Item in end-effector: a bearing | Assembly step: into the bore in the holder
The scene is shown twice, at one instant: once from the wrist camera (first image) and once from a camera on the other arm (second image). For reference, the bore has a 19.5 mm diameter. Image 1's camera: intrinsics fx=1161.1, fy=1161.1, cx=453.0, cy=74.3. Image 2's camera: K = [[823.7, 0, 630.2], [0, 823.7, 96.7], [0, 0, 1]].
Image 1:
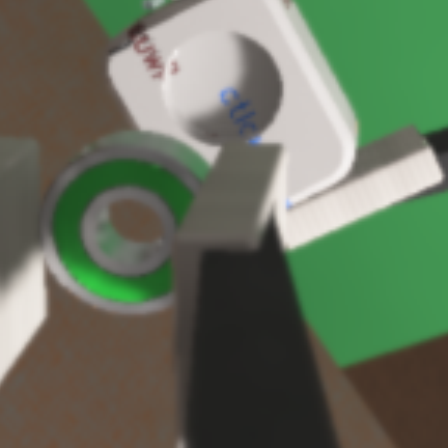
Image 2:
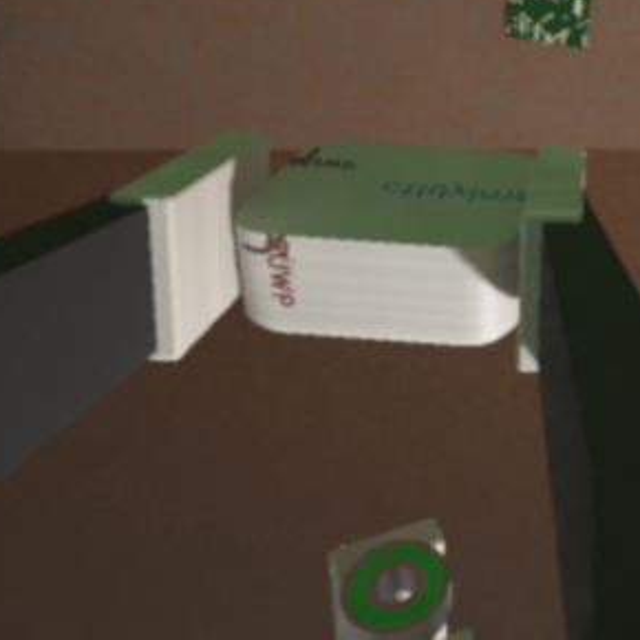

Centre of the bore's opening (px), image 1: (222, 89)
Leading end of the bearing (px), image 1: (141, 212)
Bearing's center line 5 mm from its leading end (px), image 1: (131, 227)
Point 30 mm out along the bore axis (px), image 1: (191, 137)
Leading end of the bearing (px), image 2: (396, 583)
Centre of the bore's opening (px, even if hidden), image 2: (379, 284)
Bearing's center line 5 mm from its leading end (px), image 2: (397, 604)
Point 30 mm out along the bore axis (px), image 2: (387, 441)
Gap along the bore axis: 61.8 mm
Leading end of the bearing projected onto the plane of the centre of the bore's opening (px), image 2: (379, 284)
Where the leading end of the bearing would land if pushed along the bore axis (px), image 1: (222, 89)

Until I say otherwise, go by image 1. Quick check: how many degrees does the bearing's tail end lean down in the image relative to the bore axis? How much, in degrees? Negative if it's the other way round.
0

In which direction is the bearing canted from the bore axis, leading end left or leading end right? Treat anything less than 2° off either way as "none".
none
